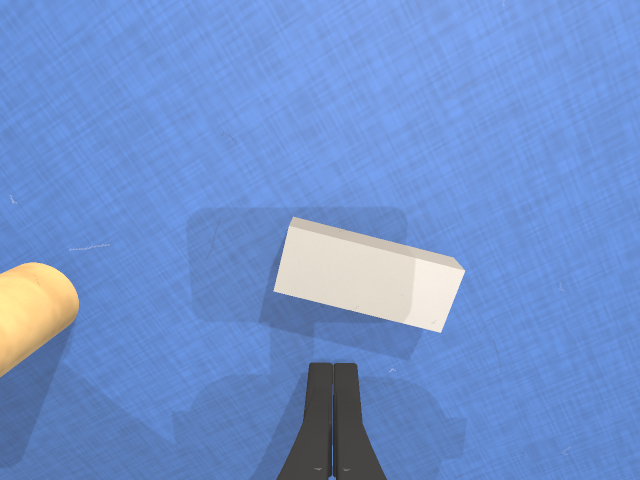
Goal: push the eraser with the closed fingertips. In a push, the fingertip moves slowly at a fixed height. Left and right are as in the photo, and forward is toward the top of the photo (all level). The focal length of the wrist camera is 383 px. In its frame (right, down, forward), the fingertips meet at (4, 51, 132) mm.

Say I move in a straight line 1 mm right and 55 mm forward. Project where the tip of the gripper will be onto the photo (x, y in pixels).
(338, 232)

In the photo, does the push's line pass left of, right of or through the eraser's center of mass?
Left of it

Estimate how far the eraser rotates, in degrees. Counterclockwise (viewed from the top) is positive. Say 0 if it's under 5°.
-46
